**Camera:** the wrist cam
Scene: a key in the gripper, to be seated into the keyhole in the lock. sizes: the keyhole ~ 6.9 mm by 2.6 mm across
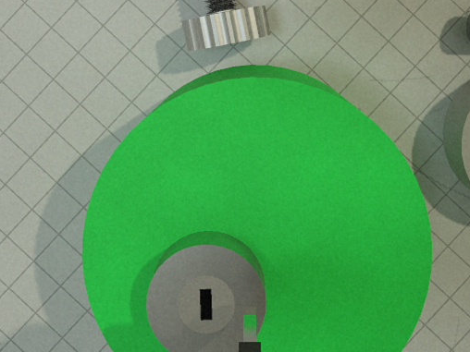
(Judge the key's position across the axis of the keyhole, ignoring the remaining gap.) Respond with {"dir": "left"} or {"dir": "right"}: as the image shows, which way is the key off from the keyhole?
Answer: {"dir": "right"}

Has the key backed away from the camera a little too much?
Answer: No

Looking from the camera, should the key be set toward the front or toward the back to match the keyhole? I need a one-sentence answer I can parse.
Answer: It should be set toward the back.
